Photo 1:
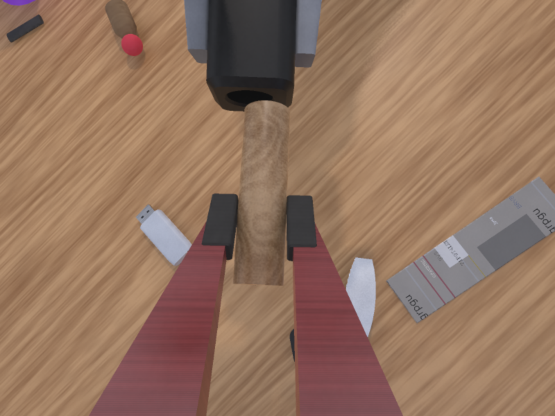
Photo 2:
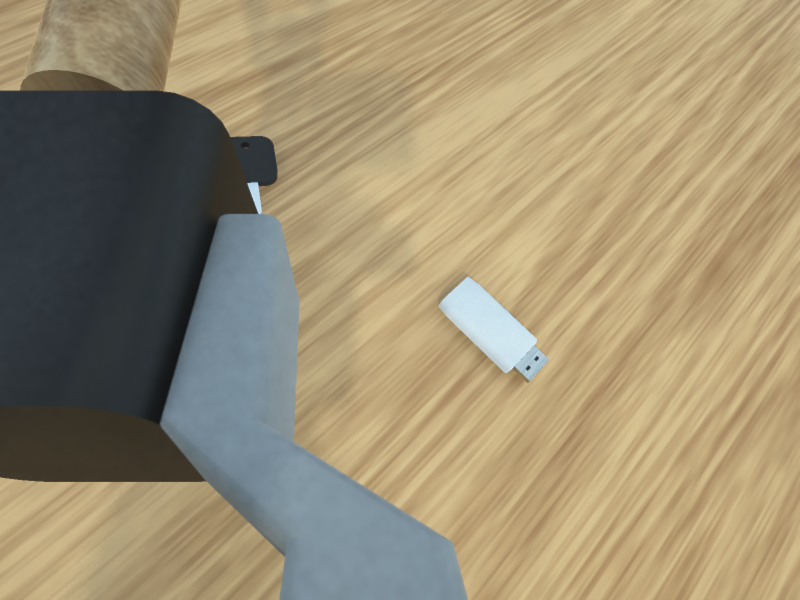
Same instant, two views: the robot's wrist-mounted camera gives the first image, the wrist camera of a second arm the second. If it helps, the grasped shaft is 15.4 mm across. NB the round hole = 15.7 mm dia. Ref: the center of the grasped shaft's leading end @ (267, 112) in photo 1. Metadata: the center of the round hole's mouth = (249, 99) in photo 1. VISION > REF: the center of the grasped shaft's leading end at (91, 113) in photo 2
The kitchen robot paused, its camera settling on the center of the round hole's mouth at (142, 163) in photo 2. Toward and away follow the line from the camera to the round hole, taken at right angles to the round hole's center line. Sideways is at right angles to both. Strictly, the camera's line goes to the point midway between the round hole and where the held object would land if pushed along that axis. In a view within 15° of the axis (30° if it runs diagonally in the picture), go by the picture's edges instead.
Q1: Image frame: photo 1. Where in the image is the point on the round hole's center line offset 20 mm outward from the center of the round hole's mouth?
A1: (248, 156)

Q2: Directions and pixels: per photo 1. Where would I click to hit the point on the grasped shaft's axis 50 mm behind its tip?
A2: (259, 261)

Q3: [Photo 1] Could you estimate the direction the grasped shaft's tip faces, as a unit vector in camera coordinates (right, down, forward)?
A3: [0.04, -0.98, 0.21]

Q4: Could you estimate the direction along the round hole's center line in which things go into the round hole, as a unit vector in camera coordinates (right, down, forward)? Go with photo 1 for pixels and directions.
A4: [0.03, -1.00, 0.04]

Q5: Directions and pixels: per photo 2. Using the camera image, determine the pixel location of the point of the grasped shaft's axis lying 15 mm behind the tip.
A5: (113, 23)

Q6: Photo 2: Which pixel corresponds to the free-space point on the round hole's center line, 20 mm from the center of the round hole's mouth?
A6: (173, 62)

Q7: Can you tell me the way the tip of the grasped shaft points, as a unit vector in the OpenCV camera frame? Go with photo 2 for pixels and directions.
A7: [-0.02, 0.95, -0.32]

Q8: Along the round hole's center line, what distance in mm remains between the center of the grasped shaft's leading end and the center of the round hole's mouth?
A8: 5.3 mm

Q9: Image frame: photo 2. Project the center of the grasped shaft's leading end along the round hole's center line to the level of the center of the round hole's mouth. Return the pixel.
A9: (79, 143)

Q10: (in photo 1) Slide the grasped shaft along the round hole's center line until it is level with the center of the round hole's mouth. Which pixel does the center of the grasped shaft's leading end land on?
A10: (267, 96)

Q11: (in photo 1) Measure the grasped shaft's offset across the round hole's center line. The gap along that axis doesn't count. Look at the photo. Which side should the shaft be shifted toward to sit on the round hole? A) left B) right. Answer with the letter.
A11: A

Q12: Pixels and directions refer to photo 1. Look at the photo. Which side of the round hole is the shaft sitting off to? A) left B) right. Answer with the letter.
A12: B

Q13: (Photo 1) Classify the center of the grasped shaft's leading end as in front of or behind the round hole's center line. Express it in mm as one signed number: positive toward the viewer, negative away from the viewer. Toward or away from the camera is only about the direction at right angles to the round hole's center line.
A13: +3.8

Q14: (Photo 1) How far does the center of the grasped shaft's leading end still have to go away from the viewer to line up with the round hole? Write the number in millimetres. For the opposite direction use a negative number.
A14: +3.8

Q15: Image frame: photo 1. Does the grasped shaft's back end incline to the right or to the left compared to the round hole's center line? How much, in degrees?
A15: Left, 1.6°

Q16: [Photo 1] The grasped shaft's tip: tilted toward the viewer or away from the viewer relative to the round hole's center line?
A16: Away

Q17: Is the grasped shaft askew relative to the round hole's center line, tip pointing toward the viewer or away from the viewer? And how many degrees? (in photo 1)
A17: Away, 10.0°

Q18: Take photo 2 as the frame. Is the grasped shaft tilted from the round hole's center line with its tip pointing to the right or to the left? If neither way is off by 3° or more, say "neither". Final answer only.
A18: Right

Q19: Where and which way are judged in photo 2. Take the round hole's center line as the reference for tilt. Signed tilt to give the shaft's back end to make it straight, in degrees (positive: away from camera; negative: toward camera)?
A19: +8.8°

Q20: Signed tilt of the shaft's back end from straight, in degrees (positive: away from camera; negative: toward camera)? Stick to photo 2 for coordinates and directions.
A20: -8.8°
